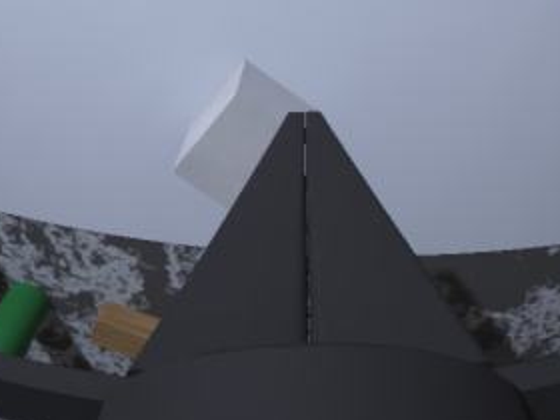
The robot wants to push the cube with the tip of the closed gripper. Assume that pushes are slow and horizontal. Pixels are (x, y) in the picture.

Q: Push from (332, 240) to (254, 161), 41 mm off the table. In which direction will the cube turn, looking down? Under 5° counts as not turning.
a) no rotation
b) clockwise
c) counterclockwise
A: a
